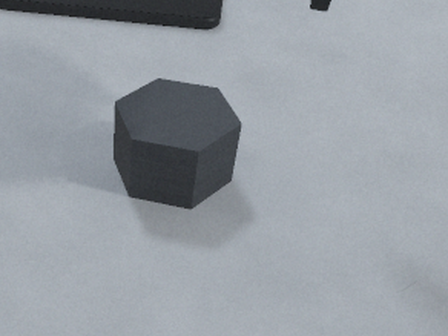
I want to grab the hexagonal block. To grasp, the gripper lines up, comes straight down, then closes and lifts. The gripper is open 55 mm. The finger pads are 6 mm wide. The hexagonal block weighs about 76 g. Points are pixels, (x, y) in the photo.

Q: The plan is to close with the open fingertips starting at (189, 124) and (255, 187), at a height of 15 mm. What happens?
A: A finger hits the hexagonal block on the way in.
